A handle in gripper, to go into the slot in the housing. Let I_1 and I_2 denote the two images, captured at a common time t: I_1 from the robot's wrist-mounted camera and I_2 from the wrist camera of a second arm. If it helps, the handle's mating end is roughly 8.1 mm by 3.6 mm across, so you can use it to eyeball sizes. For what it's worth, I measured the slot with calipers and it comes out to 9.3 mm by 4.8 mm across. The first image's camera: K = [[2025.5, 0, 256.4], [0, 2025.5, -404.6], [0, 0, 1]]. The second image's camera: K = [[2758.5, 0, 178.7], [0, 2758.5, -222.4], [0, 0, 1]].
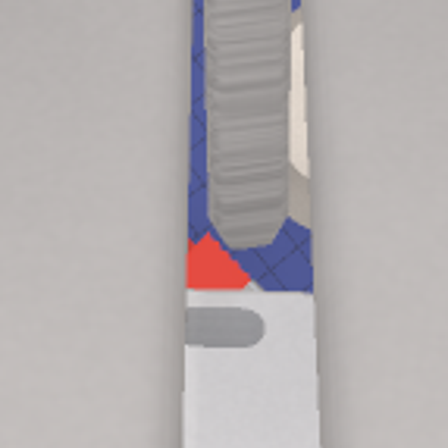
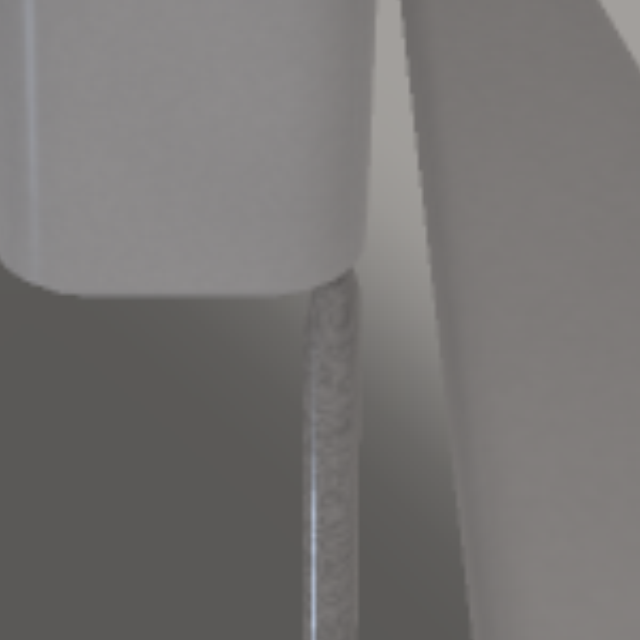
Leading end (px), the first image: (249, 239)
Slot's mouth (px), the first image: (218, 327)
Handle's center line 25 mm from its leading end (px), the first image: (247, 53)
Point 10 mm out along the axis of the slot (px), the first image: (222, 259)
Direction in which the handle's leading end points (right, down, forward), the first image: [0.01, 0.86, 0.51]
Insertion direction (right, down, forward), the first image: [-0.05, 0.85, 0.53]
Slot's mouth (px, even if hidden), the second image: (270, 201)
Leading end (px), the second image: (332, 266)
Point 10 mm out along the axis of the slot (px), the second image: (267, 318)
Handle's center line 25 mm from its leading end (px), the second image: (330, 548)
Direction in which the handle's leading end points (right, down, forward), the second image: [-0.02, -0.90, -0.44]
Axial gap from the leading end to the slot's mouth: 7.8 mm
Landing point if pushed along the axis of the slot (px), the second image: (335, 176)
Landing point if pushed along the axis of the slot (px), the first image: (245, 291)

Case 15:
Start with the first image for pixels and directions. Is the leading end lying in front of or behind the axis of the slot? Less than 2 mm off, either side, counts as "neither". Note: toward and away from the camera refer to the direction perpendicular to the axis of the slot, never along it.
Behind

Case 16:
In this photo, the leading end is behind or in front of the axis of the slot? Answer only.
Behind

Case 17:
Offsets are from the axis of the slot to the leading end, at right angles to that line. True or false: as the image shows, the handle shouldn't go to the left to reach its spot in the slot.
False

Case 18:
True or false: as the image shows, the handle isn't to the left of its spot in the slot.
True

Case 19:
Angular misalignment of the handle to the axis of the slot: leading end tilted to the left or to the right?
Right

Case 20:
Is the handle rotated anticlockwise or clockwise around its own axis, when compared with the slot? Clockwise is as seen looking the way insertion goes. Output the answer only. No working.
Anticlockwise

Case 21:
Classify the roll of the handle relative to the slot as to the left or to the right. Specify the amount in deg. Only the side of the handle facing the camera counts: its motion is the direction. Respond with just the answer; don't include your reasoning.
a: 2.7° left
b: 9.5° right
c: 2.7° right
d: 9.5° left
b

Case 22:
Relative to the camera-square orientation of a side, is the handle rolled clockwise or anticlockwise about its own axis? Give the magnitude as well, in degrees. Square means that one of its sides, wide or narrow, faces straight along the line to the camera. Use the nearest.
Anticlockwise, 9.5°

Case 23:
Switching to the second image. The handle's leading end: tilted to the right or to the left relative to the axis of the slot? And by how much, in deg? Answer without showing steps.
Left, 1.3°

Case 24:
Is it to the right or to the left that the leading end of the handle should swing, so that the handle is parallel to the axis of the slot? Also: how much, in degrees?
Right, 1.3°

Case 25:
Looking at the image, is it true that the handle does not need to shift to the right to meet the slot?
Yes

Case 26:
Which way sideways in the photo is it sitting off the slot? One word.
right
